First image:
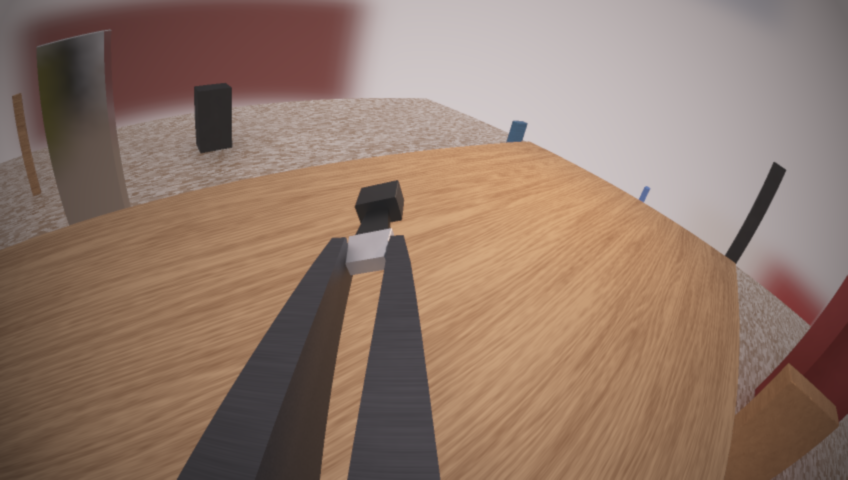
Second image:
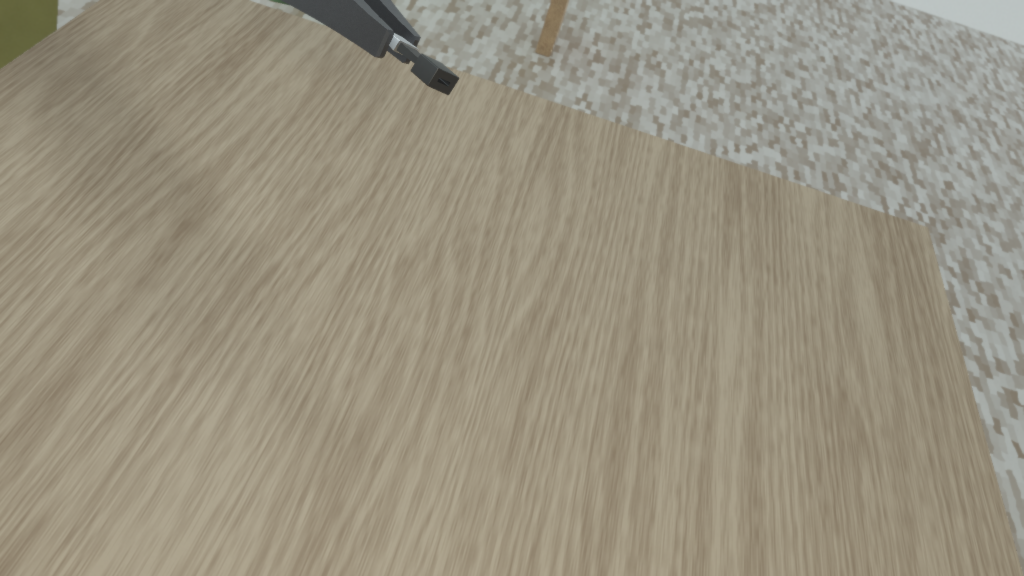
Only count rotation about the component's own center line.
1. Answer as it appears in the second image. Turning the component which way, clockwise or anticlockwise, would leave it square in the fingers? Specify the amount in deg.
10° anticlockwise
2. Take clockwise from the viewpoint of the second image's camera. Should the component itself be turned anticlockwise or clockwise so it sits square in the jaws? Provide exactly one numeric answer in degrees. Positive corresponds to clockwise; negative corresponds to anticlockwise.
-10
